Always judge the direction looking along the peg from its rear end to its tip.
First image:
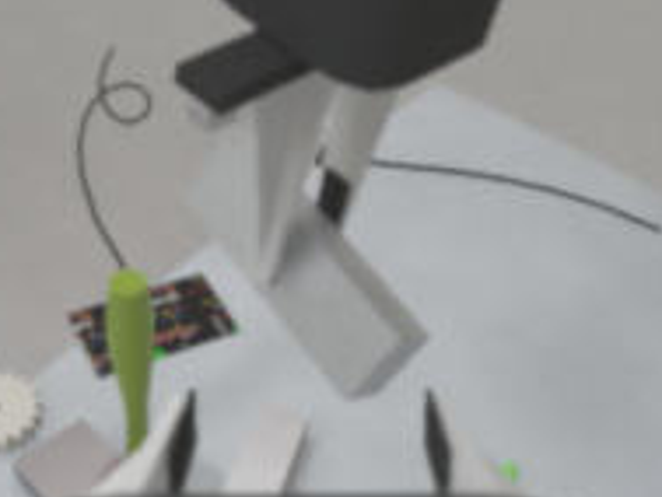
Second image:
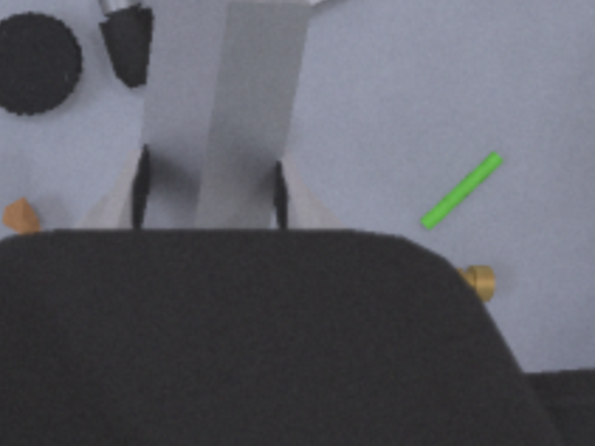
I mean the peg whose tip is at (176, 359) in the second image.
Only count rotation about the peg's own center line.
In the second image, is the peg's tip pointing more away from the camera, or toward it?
Away

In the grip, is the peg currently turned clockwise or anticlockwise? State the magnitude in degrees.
30° anticlockwise
